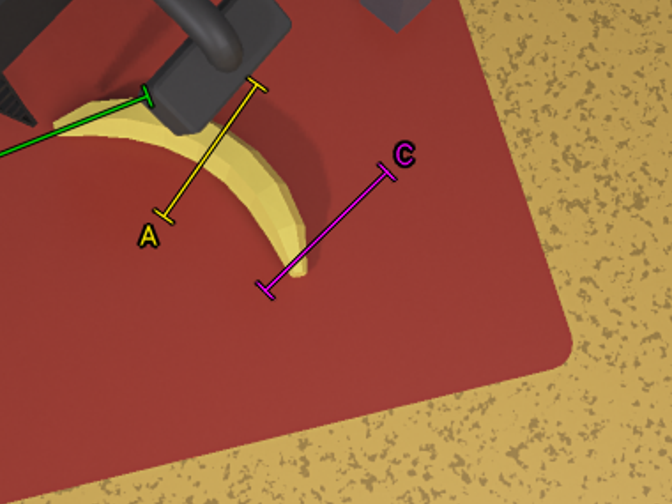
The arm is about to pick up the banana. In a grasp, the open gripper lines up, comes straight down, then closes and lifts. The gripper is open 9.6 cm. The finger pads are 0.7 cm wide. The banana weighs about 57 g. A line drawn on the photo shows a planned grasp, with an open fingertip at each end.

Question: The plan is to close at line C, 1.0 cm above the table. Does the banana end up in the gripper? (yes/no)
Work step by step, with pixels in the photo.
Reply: Open fingertips: (265, 290) and (387, 172)
Way in: clear.
The fingers overlap it by 0.2 cm from their tips.
They meet a corner or a slope.
That's too steep for friction to hold.
Answer: no
